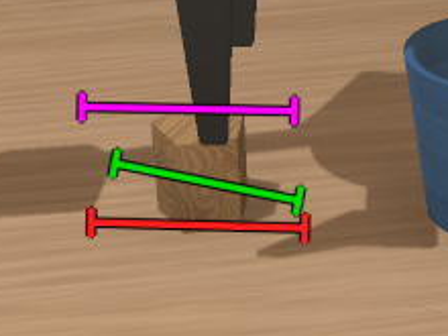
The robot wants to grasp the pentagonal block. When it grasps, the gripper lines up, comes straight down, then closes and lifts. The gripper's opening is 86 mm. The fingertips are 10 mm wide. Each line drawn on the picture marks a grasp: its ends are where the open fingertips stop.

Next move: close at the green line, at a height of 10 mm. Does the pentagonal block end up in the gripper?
Yes
